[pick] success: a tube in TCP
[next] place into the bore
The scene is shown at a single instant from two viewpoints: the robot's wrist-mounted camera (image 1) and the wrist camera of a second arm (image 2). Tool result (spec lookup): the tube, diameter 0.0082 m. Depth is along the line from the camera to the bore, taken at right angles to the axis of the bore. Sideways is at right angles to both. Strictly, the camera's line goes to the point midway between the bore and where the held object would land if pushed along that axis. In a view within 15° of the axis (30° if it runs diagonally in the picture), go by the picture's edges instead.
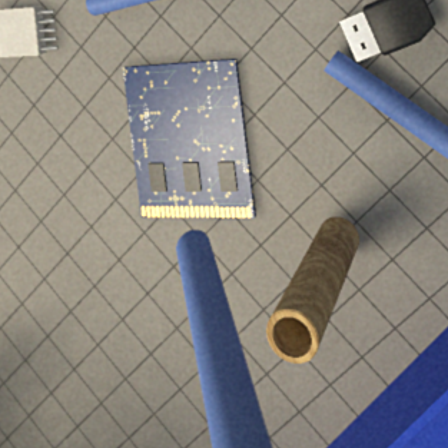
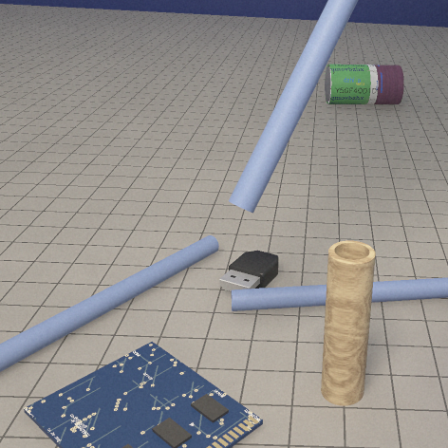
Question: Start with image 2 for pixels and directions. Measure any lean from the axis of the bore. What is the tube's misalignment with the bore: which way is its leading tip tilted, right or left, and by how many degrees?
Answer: Left, 24 degrees
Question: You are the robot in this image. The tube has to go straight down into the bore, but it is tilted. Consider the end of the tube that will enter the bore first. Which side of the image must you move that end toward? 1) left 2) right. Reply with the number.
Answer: 2
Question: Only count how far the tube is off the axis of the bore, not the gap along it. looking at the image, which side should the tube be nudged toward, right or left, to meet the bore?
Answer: right
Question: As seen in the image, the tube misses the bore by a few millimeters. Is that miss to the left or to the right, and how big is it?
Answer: To the left, 34 mm
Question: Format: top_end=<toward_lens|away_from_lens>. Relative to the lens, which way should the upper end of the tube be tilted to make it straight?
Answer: top_end=toward_lens
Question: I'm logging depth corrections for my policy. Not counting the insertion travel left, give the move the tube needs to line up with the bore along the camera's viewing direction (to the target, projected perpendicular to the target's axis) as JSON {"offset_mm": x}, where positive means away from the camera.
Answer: {"offset_mm": -6}
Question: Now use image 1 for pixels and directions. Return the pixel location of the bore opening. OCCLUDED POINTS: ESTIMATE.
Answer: [291, 337]
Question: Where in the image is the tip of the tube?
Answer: [193, 246]
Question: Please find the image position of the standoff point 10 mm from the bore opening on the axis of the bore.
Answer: [279, 364]
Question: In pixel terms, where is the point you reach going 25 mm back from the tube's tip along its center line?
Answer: [207, 304]
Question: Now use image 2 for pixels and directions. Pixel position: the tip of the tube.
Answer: [240, 207]
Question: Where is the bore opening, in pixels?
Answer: [352, 251]
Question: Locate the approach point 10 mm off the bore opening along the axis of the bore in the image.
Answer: [354, 221]
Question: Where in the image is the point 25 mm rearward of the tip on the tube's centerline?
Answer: [277, 132]
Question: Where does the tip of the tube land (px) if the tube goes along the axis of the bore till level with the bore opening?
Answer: [240, 239]
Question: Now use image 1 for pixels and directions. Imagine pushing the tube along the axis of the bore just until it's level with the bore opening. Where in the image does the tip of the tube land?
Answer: [212, 225]
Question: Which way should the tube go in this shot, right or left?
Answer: It should go right.
